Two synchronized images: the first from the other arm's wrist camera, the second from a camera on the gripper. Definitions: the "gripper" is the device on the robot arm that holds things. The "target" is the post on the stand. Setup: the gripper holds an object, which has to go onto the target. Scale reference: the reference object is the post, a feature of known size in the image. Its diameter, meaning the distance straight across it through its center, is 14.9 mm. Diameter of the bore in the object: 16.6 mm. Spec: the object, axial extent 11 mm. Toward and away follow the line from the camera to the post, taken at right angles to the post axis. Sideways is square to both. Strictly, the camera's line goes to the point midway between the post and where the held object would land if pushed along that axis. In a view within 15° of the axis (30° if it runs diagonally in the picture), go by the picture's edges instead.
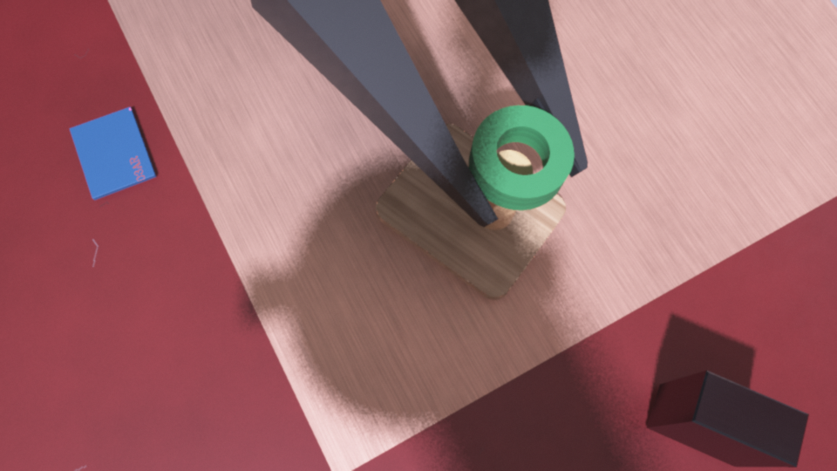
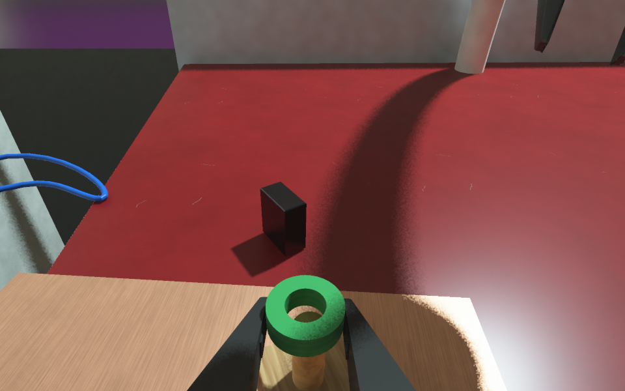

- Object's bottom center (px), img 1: [517, 165]
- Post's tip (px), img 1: [510, 170]
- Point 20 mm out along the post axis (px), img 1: [521, 142]
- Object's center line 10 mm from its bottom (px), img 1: [522, 151]
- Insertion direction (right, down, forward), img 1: [-0.04, 0.32, 0.95]
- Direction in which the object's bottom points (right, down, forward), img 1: [-0.04, 0.32, 0.95]
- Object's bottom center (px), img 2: [305, 322]
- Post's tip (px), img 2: [309, 326]
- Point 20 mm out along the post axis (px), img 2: [311, 293]
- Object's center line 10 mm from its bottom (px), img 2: [305, 305]
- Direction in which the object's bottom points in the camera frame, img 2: [-0.03, 0.83, 0.55]
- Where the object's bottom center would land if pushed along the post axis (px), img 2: [305, 325]
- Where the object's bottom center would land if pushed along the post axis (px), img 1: [515, 168]

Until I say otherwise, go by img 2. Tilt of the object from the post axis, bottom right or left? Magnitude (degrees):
0°

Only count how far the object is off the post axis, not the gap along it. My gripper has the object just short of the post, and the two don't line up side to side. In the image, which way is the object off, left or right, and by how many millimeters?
Left, 2.0 mm

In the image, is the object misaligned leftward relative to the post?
Yes

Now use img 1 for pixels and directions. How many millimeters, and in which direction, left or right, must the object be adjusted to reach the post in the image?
1.3 mm, left

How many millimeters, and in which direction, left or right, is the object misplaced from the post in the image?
1.3 mm, right
